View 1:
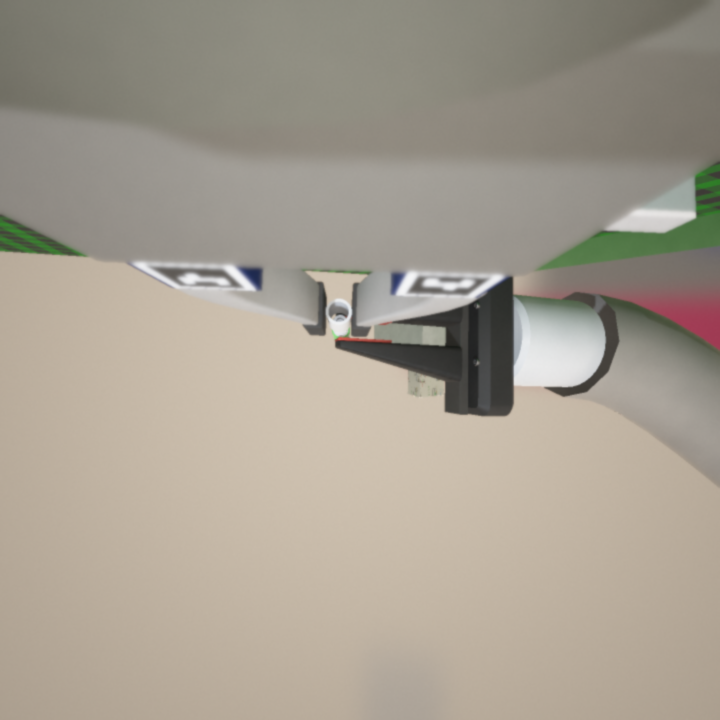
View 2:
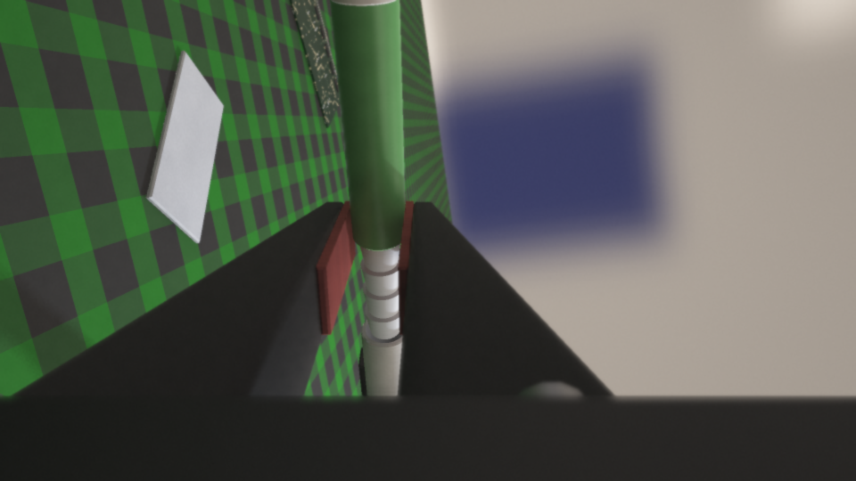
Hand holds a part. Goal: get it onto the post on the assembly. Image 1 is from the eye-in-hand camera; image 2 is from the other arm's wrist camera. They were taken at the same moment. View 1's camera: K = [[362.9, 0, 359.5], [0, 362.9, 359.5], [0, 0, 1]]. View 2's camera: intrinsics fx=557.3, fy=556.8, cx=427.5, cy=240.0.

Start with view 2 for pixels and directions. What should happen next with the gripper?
It's lined up and straight, so slide it straight on.
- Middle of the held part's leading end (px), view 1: (339, 321)
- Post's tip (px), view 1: (340, 321)
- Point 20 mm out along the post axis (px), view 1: (339, 314)
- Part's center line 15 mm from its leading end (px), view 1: (339, 316)
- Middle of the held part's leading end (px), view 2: (385, 328)
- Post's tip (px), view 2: (385, 328)
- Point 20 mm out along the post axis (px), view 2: (388, 385)
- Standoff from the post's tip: 0.2 mm
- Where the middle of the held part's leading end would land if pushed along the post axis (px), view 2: (385, 328)
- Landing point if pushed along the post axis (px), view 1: (339, 321)
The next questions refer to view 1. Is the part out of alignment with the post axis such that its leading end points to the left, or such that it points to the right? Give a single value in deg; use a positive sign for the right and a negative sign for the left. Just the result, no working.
-0.1
